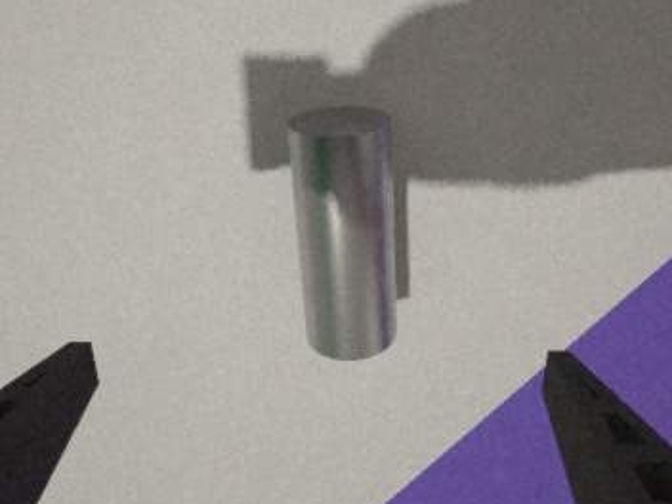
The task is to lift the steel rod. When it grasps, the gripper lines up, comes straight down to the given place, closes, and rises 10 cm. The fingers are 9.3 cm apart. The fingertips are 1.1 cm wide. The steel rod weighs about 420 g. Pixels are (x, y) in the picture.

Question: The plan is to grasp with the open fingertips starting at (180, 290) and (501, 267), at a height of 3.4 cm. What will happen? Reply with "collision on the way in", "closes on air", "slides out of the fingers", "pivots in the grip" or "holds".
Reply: closes on air
